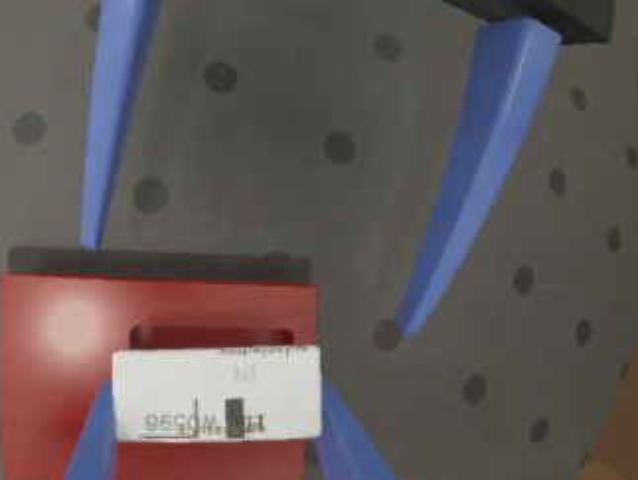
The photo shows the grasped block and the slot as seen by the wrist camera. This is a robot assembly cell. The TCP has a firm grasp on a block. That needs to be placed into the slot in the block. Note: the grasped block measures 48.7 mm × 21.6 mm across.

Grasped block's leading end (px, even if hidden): (217, 386)
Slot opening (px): (211, 366)
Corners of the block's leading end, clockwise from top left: (133, 351), (299, 347), (300, 418), (134, 421)
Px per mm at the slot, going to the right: 3.2
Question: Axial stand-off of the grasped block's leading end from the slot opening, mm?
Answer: Unclear when looking along the axis: roughly 8 to 25 mm. A side view would settle it.
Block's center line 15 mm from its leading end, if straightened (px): (223, 400)
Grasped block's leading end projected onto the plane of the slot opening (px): (211, 374)
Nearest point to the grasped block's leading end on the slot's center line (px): (217, 377)
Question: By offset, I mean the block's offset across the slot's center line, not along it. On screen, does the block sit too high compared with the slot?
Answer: No
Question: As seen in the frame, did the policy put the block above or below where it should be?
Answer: Below
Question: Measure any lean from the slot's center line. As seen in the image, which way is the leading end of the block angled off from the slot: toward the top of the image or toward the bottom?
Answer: bottom
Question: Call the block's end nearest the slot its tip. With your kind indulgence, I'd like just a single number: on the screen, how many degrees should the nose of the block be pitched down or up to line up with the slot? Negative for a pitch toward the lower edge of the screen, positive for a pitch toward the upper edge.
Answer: +9°
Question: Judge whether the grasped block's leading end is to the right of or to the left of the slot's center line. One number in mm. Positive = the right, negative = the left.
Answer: 0
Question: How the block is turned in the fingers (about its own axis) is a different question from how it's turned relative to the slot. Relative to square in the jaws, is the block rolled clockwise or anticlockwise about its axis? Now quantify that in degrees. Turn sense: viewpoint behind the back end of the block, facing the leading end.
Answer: 1 deg anticlockwise
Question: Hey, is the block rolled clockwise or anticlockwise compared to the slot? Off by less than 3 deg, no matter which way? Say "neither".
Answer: Anticlockwise
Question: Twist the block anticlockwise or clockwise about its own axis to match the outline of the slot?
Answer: Clockwise
